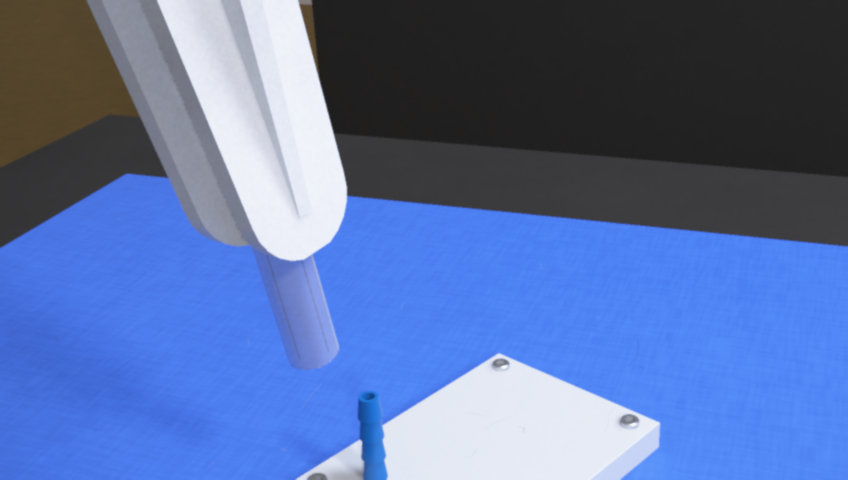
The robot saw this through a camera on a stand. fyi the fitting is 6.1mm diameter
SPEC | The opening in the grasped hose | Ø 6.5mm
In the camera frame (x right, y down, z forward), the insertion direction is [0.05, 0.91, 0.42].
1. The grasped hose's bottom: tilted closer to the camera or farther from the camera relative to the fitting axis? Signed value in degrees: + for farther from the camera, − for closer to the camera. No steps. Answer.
6.1

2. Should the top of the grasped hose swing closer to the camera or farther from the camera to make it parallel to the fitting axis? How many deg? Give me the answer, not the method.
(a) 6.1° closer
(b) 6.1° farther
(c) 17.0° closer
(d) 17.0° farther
b

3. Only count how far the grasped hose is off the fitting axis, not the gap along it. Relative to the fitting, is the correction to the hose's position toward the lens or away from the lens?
Away from the lens

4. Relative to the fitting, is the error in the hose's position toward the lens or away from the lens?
Toward the lens

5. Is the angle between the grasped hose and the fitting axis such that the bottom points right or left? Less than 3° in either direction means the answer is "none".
right

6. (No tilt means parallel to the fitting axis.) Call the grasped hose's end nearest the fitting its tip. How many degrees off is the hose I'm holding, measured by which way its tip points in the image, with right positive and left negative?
8.3°

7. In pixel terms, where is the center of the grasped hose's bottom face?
[313, 353]

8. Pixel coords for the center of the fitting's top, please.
[368, 396]

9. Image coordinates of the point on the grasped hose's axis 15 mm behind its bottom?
[296, 297]

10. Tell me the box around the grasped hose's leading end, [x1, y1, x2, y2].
[288, 337, 339, 370]

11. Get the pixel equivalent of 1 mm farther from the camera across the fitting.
2.4

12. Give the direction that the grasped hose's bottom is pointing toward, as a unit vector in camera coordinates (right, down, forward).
[0.18, 0.84, 0.52]

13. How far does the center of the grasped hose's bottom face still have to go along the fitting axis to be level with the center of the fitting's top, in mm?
20.6 mm

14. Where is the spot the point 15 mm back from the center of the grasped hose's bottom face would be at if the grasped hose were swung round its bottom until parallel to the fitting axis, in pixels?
[306, 291]

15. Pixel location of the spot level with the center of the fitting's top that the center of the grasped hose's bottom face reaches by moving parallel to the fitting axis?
[322, 434]

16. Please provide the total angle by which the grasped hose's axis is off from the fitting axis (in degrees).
10.3
